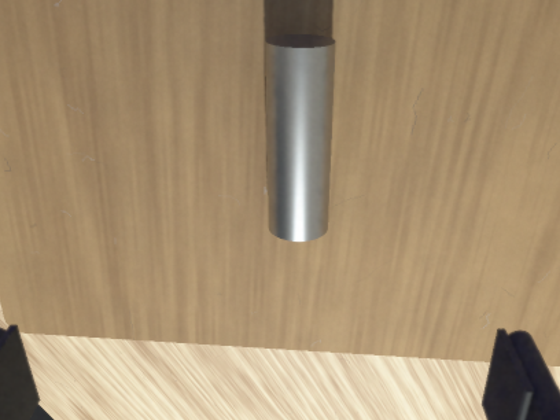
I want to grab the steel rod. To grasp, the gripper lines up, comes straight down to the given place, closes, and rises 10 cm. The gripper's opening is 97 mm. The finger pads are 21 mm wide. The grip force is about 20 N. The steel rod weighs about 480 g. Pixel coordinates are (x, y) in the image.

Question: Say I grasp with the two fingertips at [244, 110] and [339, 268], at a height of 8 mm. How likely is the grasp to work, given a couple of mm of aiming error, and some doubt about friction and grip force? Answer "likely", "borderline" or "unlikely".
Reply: borderline
